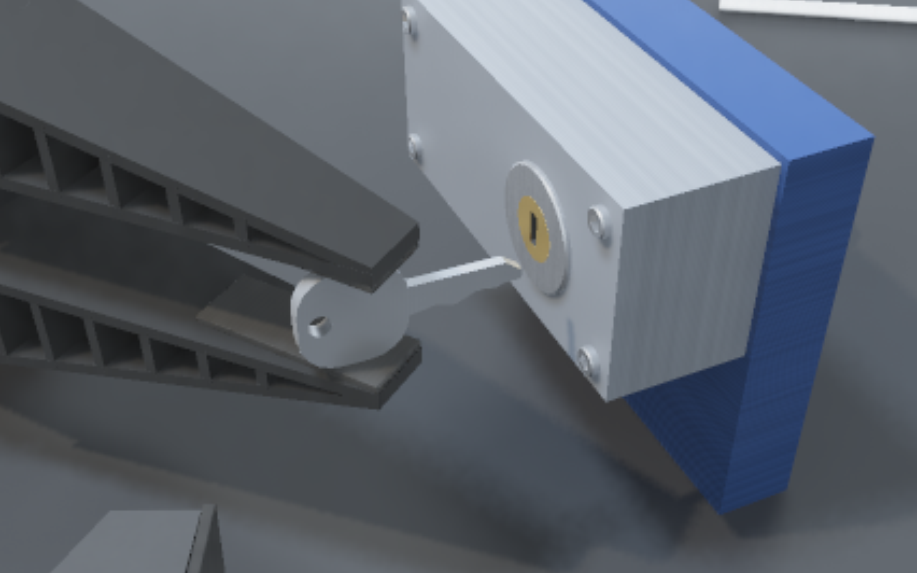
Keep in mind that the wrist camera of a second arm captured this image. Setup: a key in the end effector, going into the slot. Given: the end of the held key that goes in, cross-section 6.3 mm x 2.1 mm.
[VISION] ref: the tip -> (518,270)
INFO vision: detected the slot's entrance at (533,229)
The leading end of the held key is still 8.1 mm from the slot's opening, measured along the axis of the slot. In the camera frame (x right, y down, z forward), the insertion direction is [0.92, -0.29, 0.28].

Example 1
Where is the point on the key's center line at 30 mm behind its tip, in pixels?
(351,312)
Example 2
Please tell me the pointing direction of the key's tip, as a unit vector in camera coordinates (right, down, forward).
[0.93, -0.26, 0.27]
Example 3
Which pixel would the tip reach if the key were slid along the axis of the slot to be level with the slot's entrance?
(561,257)
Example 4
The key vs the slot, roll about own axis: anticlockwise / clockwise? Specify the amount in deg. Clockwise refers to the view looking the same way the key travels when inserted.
Hard to tell from this view: probably between 24.0 degrees clockwise and 3.0 degrees anticlockwise. A closer look or another angle would help.
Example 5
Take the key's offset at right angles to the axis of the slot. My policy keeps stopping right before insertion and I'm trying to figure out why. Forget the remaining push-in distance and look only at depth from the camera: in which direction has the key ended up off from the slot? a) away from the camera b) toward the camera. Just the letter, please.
b
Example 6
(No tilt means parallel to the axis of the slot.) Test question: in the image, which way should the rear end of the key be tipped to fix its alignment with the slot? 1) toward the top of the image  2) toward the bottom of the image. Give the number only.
2
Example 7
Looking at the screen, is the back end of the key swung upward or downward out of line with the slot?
upward
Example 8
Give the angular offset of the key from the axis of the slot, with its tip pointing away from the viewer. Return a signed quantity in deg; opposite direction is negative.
-0.5
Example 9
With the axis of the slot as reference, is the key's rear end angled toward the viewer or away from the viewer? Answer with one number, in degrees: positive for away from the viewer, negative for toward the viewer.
0.5
